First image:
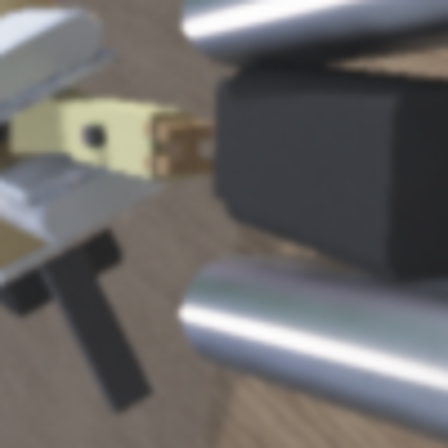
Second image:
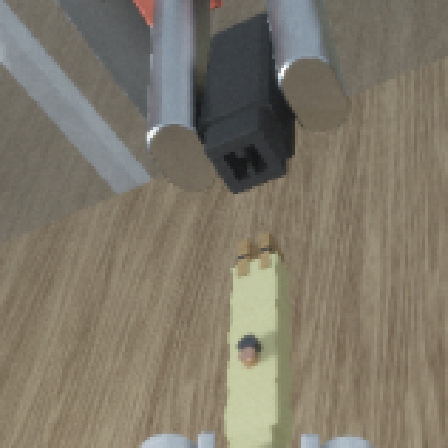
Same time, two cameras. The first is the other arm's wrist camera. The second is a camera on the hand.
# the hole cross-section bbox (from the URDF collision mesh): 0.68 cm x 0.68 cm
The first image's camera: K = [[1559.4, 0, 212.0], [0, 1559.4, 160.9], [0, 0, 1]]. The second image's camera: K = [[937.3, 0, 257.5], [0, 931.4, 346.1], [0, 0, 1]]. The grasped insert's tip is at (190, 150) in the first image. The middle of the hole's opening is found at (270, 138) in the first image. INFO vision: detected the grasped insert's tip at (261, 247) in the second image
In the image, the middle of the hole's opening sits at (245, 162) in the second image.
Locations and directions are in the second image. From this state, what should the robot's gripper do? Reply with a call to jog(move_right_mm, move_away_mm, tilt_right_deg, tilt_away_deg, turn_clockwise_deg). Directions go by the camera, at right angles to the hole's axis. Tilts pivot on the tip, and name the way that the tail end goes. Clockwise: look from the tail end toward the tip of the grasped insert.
jog(-3.8, 1.1, -1, 1, -2)
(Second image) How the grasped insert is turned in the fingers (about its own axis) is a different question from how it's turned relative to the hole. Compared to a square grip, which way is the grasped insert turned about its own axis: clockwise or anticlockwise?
Anticlockwise
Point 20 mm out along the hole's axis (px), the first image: (203, 122)
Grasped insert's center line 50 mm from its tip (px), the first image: (76, 126)
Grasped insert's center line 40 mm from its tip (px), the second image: (258, 425)
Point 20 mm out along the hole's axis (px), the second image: (241, 228)
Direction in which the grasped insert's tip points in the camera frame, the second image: [0.01, -0.72, 0.69]
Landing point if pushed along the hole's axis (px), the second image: (265, 159)
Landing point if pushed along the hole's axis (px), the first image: (276, 175)
